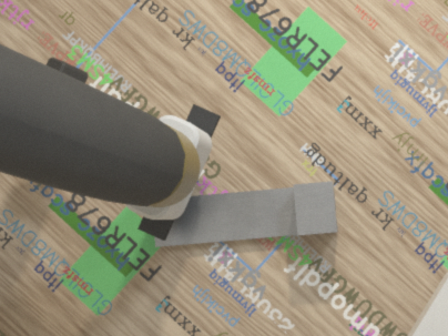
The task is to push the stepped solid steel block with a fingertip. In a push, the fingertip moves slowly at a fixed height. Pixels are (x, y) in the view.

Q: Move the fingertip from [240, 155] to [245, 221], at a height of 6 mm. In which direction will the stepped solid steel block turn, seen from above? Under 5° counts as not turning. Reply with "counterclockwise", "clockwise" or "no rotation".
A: counterclockwise
